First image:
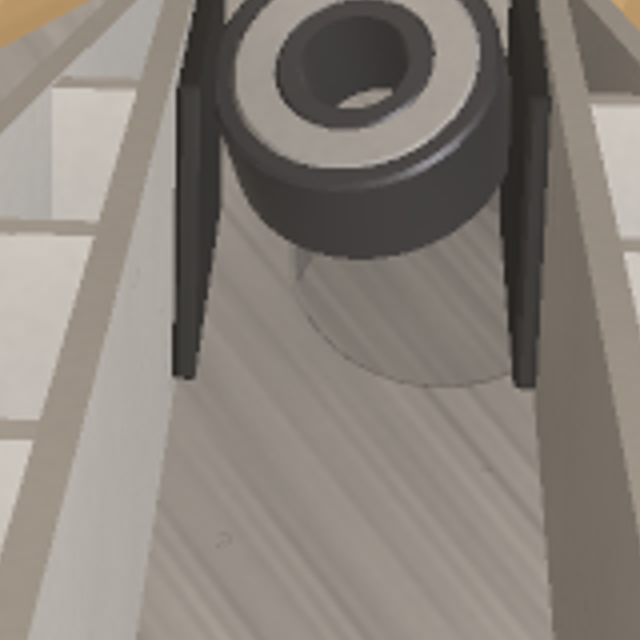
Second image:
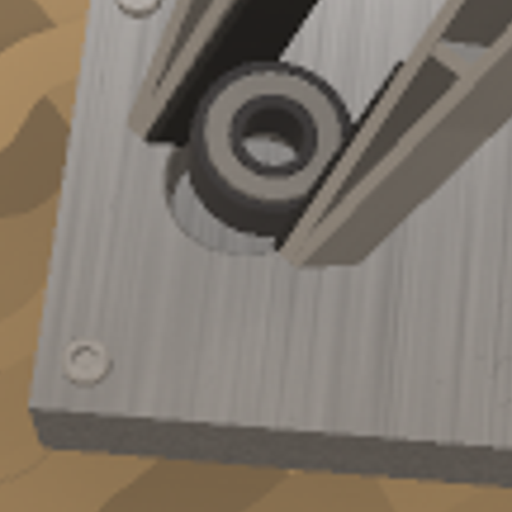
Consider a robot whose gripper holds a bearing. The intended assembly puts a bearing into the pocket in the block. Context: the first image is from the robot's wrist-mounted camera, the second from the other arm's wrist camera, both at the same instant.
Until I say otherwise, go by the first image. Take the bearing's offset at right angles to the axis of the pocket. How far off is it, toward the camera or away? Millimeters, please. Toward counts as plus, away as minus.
-0.7 mm
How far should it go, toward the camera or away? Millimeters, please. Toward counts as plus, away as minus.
+0.7 mm
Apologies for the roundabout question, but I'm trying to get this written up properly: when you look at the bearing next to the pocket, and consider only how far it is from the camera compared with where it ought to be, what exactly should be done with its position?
Move it closer to the camera
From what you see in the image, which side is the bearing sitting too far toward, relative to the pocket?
The left
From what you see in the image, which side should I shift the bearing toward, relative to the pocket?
The right
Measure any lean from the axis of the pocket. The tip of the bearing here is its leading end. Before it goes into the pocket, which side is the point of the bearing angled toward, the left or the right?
It's angled toward the right.
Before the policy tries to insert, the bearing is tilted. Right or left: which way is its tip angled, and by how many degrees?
Right, 10 degrees
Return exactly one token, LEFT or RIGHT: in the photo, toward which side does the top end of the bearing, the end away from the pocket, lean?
LEFT
